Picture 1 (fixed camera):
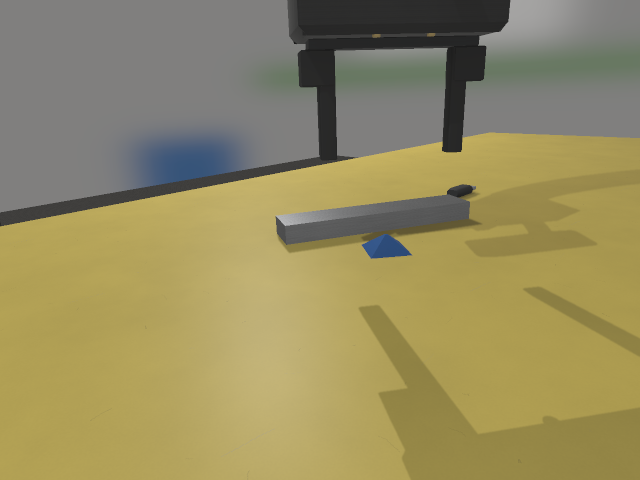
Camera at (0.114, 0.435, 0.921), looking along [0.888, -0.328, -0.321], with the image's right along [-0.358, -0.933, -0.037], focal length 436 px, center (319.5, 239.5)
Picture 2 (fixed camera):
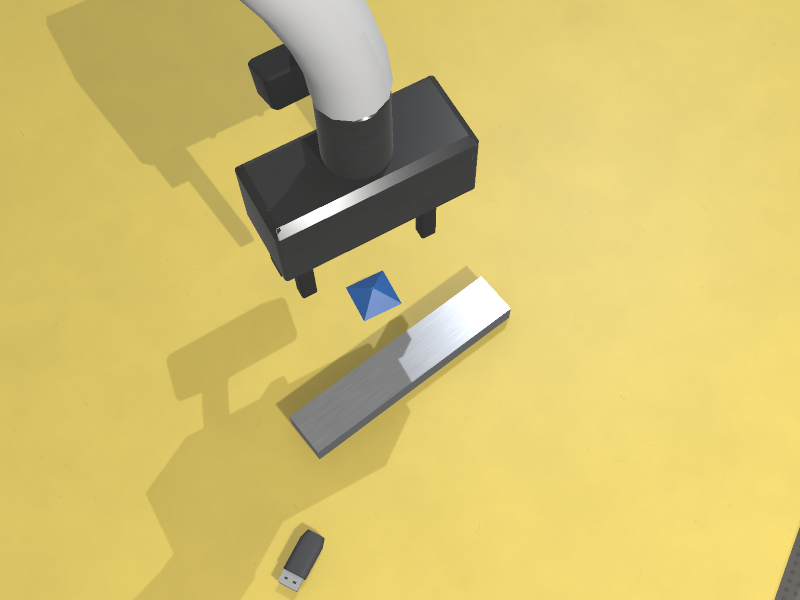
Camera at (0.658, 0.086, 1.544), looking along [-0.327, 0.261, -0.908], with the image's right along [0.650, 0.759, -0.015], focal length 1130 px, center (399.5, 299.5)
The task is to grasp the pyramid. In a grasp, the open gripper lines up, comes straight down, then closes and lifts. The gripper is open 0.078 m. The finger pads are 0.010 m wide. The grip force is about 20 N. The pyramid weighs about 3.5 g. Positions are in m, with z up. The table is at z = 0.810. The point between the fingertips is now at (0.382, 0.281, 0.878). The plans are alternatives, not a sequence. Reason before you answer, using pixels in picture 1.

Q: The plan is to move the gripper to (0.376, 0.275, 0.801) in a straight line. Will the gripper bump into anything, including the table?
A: Path of the gripper's tip: (391, 155) to (400, 259)
Height above the table: 0.068 m to -0.009 m
After 0.070 m, a finger hits the table at (336, 258).
Answer: Yes.

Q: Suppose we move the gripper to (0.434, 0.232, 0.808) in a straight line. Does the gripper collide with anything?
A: Path of the gripper's tip: (391, 155) to (409, 223)
Height above the table: 0.068 m to -0.002 m
After 0.076 m, a finger hits the steel bar at (448, 204).
Answer: Yes.
